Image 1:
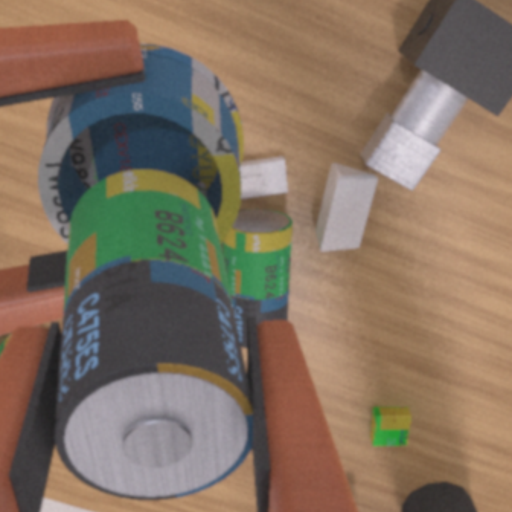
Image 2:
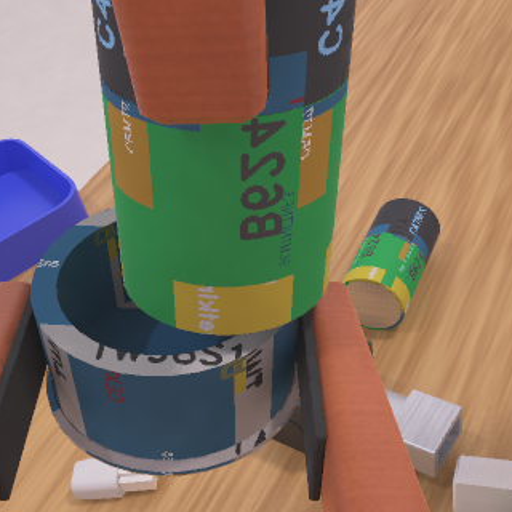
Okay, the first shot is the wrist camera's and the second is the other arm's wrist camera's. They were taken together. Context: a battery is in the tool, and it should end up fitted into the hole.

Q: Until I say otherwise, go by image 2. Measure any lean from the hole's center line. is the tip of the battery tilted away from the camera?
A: no

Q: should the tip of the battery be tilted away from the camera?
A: yes

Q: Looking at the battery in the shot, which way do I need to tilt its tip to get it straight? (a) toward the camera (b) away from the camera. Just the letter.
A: b

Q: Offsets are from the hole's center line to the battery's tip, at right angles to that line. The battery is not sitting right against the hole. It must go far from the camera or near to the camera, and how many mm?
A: Far from the camera, by 1.8 mm.

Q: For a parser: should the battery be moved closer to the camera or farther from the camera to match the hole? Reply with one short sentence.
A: It should be moved farther from the camera.

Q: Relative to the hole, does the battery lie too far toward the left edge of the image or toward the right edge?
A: It lies too far toward the right edge.

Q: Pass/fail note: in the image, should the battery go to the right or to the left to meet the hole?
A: To the left

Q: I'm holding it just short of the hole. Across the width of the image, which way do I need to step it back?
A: To the left.
